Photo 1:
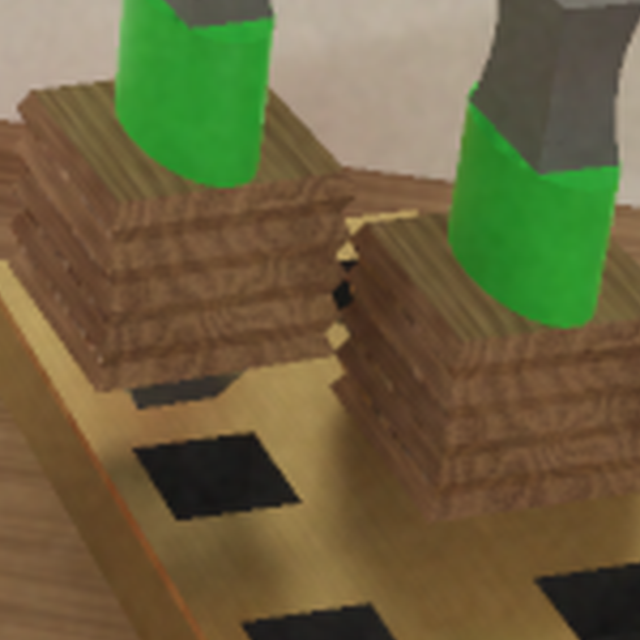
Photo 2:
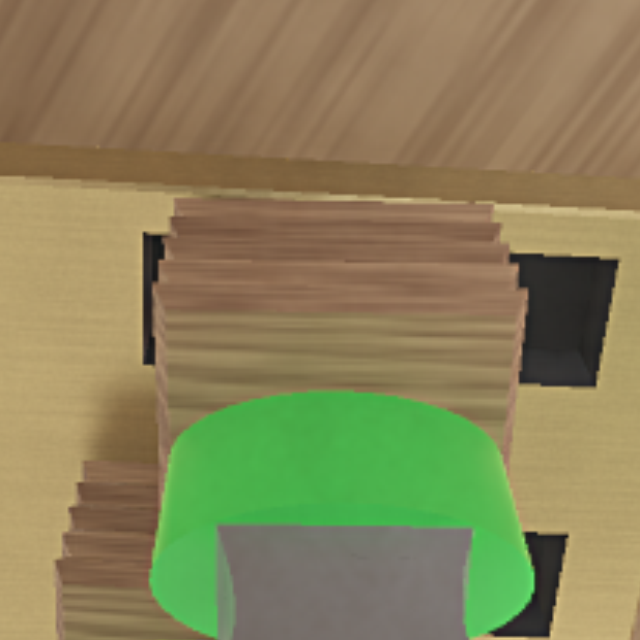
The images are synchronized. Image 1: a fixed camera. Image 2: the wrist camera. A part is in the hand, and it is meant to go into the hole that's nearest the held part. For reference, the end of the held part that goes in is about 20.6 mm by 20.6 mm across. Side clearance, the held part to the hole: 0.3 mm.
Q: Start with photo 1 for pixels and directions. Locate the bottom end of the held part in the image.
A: (161, 381)
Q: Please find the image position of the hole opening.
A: (216, 475)
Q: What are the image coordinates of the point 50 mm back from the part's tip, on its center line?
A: (187, 106)
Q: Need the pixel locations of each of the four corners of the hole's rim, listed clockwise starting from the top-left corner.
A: (131, 448), (253, 431), (303, 503), (176, 521)
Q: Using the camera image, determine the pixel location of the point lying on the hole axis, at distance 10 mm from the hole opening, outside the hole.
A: (221, 423)
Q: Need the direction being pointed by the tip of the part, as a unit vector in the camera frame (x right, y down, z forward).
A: [-0.01, 0.82, 0.57]
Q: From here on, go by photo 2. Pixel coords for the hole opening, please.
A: (215, 304)
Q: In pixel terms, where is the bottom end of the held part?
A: (326, 305)
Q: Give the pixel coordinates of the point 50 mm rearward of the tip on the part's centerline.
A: (336, 482)
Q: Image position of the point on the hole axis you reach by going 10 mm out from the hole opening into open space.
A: (211, 331)
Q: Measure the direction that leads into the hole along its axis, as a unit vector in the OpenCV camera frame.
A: [0.00, -0.49, 0.87]
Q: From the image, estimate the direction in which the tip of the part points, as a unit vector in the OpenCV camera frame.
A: [0.00, -0.49, 0.87]
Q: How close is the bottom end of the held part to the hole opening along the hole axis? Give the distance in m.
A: 0.008 m
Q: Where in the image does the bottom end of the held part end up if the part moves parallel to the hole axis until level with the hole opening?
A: (325, 284)
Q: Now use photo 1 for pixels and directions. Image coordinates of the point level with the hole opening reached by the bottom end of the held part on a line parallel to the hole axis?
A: (157, 424)
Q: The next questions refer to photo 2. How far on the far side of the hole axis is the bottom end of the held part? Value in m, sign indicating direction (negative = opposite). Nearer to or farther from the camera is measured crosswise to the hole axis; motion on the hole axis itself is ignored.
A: -0.004
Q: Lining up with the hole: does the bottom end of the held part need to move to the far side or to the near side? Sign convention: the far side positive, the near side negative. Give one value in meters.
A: +0.004
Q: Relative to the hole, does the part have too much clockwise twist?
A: No.
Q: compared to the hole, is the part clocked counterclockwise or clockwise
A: counterclockwise
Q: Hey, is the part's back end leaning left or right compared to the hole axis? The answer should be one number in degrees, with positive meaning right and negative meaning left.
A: 0
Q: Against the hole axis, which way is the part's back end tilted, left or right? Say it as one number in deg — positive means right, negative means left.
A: 0
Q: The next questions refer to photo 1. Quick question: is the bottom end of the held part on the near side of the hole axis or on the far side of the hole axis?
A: far side
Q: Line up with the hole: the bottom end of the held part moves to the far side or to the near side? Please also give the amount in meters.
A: near side, 0.013 m
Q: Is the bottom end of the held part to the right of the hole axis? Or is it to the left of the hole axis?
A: left
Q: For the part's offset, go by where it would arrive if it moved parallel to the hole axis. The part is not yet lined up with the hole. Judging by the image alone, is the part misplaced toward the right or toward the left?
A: Toward the left
